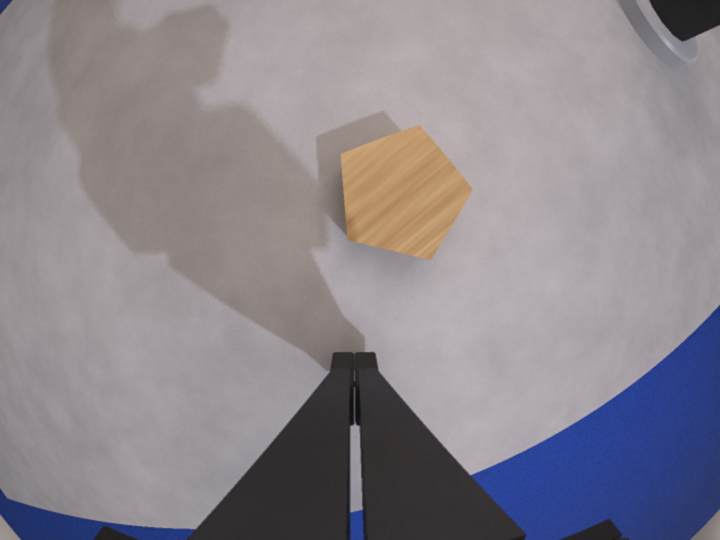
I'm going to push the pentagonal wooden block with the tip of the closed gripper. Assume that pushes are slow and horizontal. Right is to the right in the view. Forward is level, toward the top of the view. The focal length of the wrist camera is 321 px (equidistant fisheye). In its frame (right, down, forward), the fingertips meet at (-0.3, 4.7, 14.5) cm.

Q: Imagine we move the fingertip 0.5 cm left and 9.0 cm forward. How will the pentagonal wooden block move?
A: It slides, and turns clockwise by about 55° (seen from above).

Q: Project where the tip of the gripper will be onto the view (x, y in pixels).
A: (342, 172)

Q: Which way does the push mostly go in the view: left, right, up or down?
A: up

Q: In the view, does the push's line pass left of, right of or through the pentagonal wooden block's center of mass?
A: Left of it
